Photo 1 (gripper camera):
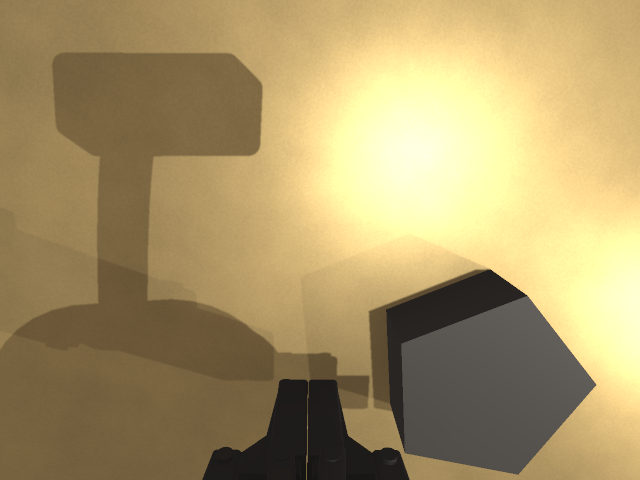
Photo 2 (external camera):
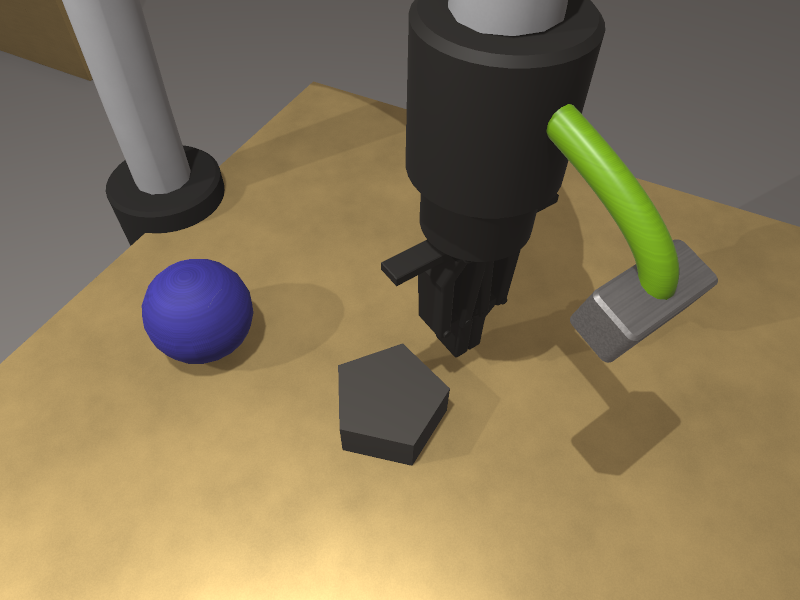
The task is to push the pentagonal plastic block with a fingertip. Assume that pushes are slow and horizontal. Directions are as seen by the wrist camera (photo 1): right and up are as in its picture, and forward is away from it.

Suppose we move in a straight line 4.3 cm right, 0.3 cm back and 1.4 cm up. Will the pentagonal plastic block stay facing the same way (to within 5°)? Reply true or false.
false
